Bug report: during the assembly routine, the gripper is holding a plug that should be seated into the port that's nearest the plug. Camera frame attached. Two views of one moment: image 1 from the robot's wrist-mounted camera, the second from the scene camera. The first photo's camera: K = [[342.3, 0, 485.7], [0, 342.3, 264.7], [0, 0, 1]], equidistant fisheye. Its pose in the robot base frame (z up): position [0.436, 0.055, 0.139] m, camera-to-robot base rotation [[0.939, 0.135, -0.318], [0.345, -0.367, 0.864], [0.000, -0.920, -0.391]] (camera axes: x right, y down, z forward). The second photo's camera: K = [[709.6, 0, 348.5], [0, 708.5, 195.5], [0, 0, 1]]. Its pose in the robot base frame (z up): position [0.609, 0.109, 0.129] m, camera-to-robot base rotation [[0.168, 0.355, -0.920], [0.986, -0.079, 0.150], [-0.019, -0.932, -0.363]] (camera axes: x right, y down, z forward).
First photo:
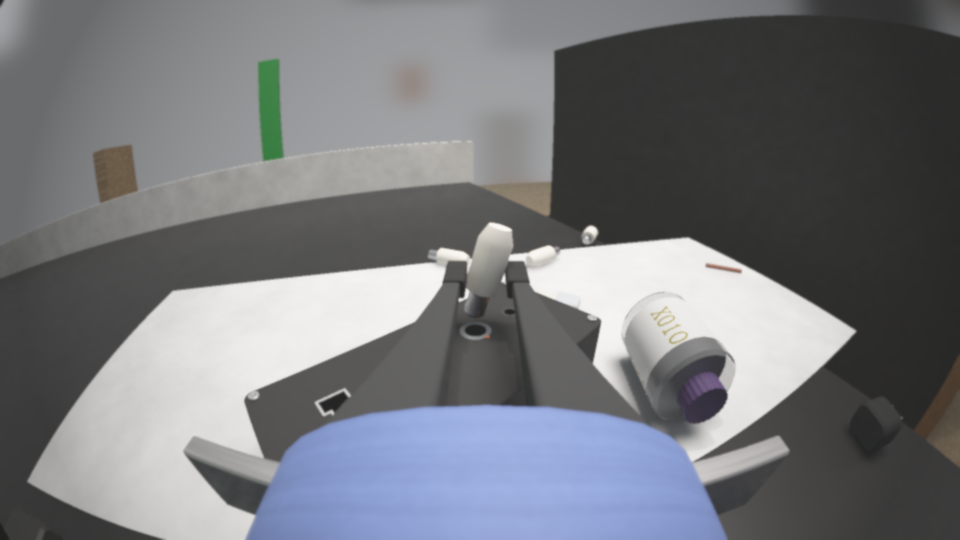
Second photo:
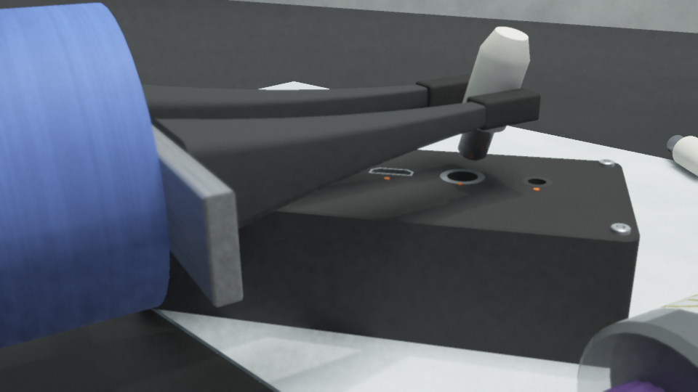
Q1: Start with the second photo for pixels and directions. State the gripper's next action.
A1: Swing the plug's rear end 14° left and 10° away from the camera, pivoting on its leading end. Move the plug 2.6 mm left and 3.5 mm toward the camera. Then guide it straight in.
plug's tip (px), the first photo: [473, 314]
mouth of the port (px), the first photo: [475, 330]
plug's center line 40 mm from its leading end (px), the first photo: [496, 239]
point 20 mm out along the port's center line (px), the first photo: [474, 295]
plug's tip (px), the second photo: [470, 155]
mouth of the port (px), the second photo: [462, 176]
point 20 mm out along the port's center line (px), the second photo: [464, 122]
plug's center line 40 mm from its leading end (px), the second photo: [506, 50]
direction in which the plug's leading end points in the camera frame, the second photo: [-0.20, 0.82, 0.53]
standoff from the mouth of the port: 6.9 mm
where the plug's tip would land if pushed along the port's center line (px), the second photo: [469, 173]
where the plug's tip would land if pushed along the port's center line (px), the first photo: [473, 325]
